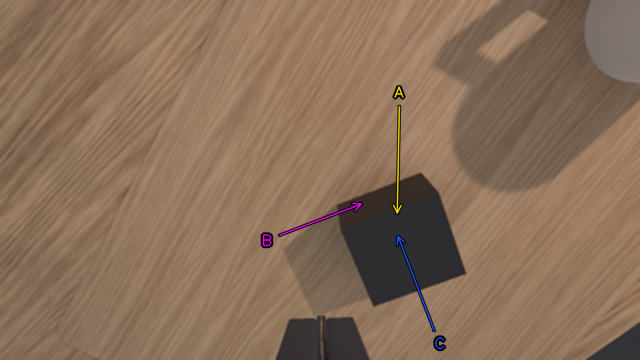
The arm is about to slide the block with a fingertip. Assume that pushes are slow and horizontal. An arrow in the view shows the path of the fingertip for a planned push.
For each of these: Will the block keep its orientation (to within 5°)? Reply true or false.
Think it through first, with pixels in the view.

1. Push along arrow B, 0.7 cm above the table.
Center of mass: [398, 237]
Path: [279, 235] to [361, 204]
Looking along the push, its line passes 2.3 cm left of the center of mass.
Pushing on the left turns it clockwise.
Answer: false
